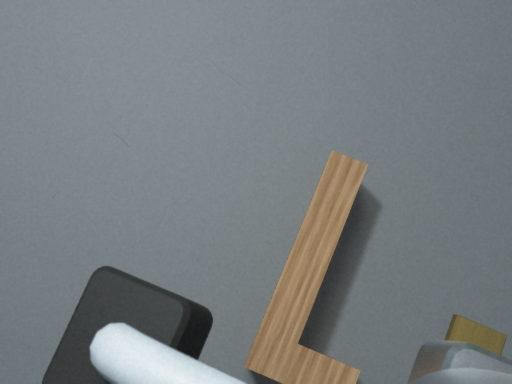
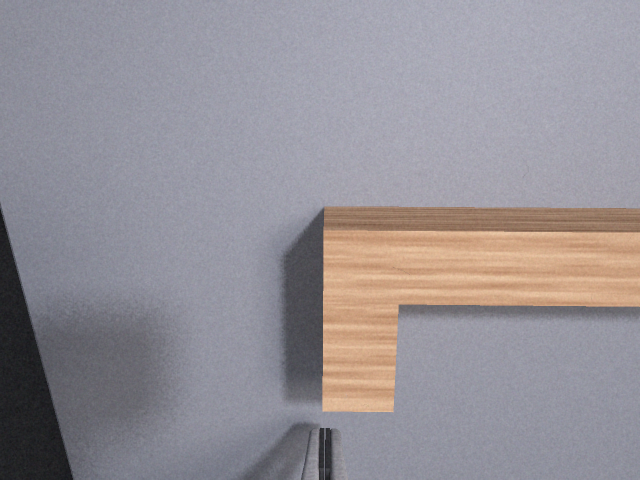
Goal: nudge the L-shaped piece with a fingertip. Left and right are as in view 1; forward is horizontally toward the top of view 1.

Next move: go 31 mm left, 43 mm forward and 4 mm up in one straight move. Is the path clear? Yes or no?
No
